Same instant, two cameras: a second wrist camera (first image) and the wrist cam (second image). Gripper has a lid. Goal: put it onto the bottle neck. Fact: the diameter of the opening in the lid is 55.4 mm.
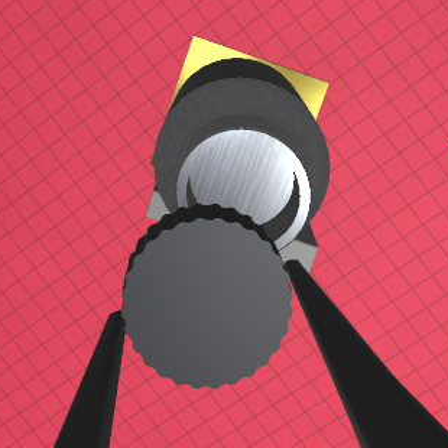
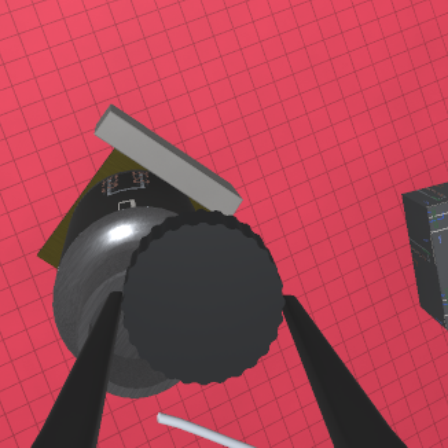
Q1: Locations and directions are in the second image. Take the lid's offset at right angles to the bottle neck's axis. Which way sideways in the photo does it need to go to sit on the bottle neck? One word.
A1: left

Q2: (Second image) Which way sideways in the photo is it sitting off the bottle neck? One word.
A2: right

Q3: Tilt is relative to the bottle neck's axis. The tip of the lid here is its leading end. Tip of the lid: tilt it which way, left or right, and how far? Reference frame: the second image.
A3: 7° to the left

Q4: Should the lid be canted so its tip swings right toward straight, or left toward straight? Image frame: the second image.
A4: Left

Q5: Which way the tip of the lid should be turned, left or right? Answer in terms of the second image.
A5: It should be turned to the left.

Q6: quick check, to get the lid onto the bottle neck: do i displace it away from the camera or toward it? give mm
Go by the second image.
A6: away from the camera, 19.0 mm
